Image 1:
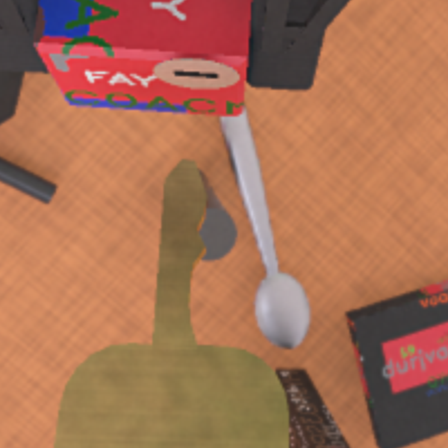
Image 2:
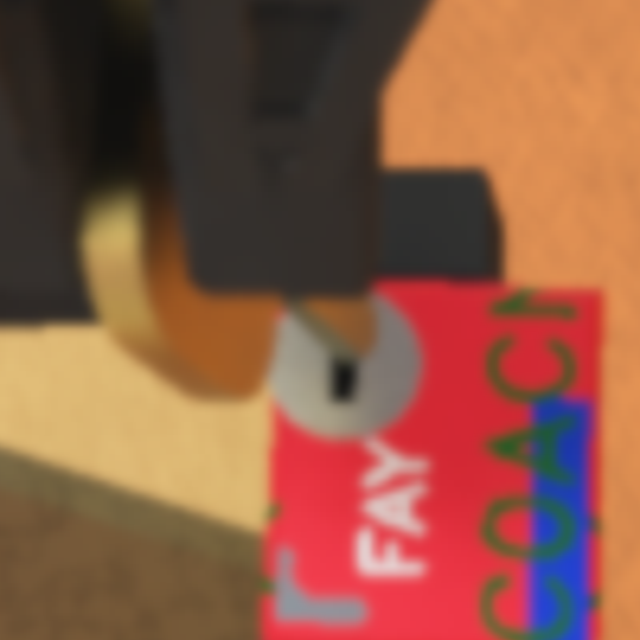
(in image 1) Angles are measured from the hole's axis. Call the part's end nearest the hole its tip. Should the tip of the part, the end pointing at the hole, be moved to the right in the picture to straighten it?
Yes

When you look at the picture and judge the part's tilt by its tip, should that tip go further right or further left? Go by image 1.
The tip should go further right.

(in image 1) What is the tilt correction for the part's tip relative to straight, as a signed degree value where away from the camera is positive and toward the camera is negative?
-16.2°

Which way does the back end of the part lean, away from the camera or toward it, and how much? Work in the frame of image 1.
Toward the camera, 16.2 degrees.

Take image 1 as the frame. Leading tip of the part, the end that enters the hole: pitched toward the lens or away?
Away

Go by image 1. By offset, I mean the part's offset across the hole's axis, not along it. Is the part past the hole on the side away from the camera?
Yes

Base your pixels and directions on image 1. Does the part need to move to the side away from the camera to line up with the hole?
No

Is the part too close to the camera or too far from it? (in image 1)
Too far
